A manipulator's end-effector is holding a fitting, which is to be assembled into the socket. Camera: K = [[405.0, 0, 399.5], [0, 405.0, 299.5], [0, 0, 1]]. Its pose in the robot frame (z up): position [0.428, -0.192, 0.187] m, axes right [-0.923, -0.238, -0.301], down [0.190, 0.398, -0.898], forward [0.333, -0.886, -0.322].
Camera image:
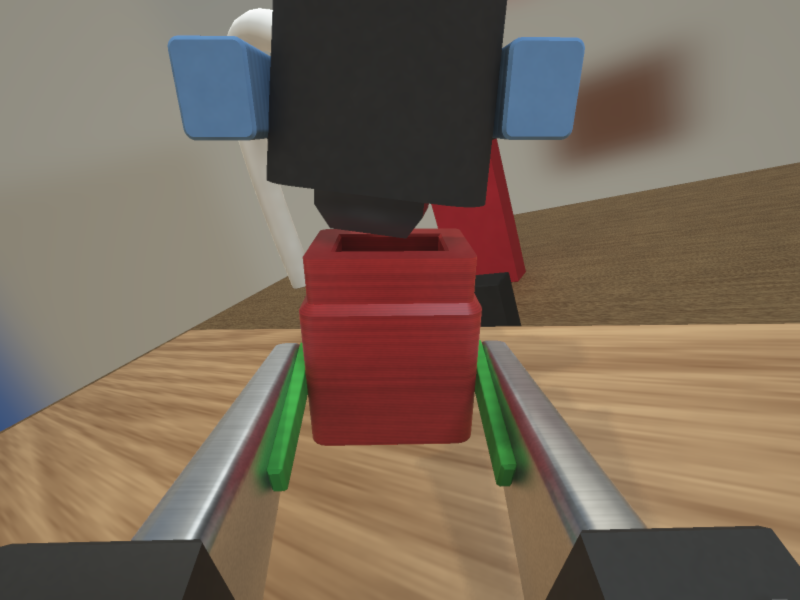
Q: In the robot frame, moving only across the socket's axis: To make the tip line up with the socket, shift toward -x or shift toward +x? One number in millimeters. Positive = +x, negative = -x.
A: -3
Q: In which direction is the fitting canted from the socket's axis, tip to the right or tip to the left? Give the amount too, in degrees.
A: Left, 5.6°
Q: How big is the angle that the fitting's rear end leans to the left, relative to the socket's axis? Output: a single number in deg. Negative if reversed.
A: -5.6
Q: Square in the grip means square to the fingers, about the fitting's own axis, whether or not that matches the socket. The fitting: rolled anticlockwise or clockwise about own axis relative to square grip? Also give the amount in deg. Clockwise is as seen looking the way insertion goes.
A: Clockwise, 10.5°
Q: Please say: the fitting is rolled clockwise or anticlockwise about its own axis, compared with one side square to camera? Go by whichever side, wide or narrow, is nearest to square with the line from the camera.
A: Clockwise
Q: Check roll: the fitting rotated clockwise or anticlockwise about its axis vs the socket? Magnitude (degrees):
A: Clockwise, 10.5°
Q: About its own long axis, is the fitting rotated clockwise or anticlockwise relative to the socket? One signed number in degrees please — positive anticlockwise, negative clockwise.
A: -10.5
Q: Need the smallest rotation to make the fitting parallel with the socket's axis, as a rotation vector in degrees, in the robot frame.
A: [-1, 5, 0]
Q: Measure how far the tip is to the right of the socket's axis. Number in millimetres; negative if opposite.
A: -3
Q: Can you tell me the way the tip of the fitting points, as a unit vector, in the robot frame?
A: [0.40, 0.03, -0.92]
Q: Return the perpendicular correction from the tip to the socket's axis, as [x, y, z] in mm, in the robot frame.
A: [-3.0, -0.5, -1.0]
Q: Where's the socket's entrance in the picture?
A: (390,241)
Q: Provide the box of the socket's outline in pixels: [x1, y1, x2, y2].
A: [334, 233, 445, 250]
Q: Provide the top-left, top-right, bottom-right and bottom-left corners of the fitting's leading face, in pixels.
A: (330,228), (342,219), (412,228), (406,238)
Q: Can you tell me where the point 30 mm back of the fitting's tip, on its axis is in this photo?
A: (386,35)
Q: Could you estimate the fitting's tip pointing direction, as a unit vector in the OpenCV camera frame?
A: [-0.10, 0.91, 0.40]
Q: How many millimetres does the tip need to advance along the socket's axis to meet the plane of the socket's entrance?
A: 2 mm
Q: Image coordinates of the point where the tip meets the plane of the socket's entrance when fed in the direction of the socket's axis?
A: (373,241)
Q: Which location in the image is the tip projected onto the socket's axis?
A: (389,228)
